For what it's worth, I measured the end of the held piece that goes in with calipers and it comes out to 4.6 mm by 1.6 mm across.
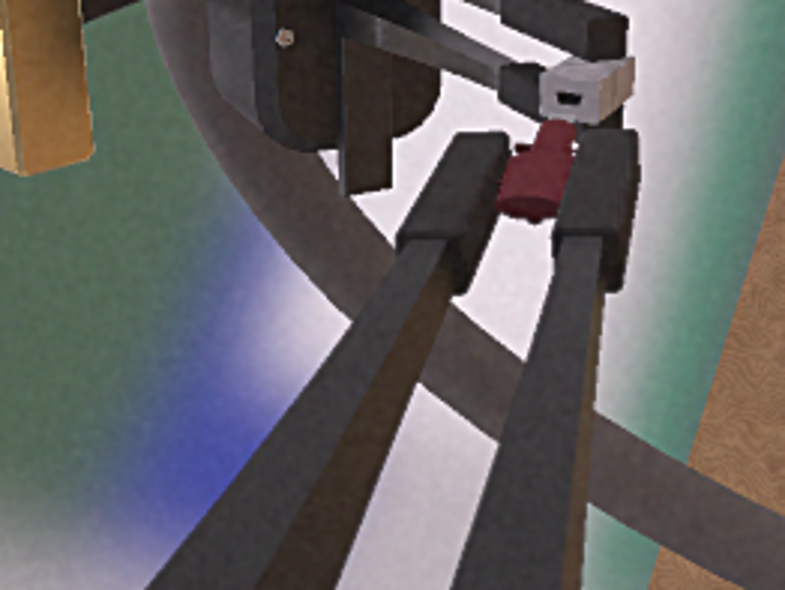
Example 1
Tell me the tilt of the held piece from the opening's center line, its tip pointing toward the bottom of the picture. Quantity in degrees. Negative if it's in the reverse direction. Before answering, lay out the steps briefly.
Tip at [562, 117]
30 mm back along its center line: [536, 188]
If it were straight, that would be at [489, 169]
The difference has a component of 17.5 px toward the bottom of the picture
At about 6.14 px/mm, that's 17.5 / 6.14 = 2.9 mm
Its rear end leans asin(2.9 / 30) = 6° that way, so its tip points toward the top of the picture
Answer: -6
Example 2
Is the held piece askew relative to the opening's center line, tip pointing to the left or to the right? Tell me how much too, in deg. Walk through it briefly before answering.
Tip at [562, 117]
30 mm back along its center line: [536, 188]
If it were straight, that would be at [489, 169]
The difference has a component of 43.5 px to the right
At about 6.02 px/mm, that's 43.5 / 6.02 = 7.2 mm
Its rear end leans asin(7.2 / 30) = 14° that way, so its tip points to the left
Answer: Left, 14°
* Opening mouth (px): [568, 98]
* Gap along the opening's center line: 14.4 mm
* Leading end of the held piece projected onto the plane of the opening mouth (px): [591, 97]
